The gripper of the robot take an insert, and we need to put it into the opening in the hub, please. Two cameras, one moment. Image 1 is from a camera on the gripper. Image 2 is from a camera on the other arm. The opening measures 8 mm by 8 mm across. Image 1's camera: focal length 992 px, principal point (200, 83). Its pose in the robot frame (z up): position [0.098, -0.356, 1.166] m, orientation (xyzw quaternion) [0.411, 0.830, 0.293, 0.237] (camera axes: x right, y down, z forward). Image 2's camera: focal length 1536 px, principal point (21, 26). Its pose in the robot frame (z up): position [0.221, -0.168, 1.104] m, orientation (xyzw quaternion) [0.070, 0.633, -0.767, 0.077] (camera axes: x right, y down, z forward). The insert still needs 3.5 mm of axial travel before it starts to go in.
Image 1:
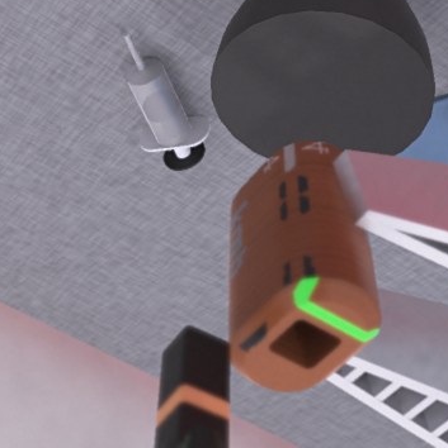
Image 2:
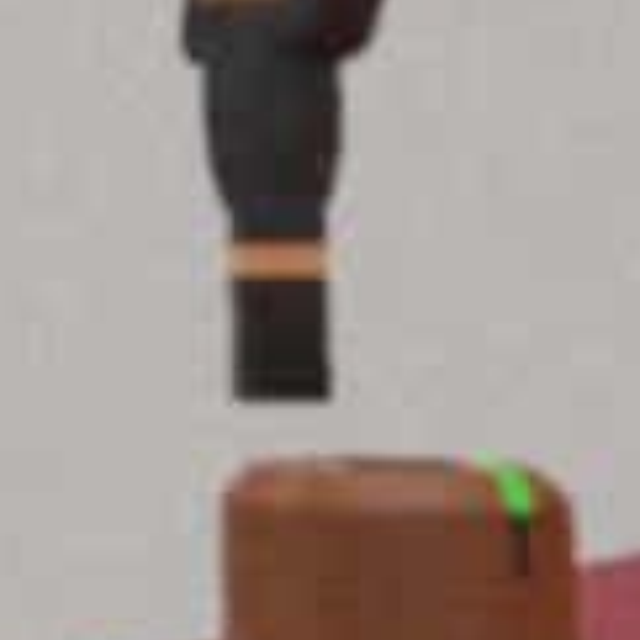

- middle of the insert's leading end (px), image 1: (196, 348)
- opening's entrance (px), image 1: (304, 344)
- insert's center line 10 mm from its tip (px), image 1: (193, 407)
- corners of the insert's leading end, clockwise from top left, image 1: (187, 322), (232, 342), (205, 372), (160, 353)
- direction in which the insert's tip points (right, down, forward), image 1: [0.04, -0.55, 0.83]
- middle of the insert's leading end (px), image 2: (281, 402)
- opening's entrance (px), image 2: (399, 462)
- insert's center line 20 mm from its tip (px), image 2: (273, 160)
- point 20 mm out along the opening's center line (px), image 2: (387, 187)
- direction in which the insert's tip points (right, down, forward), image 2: [0.00, 0.98, -0.19]
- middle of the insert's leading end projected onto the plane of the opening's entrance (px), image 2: (282, 447)
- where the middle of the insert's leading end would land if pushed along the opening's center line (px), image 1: (197, 328)
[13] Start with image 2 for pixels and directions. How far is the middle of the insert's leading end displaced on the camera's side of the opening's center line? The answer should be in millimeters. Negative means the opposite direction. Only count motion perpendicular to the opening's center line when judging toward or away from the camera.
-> -12.8
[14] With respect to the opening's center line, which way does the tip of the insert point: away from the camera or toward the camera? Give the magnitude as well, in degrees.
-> 0°
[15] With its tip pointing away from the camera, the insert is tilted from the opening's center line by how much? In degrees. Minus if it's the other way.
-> 0
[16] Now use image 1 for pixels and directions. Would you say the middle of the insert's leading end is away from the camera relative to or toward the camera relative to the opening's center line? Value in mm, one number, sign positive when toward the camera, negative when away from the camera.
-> 3.2
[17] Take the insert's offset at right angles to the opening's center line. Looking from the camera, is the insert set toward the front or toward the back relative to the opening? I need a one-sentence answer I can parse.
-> It is set toward the front.
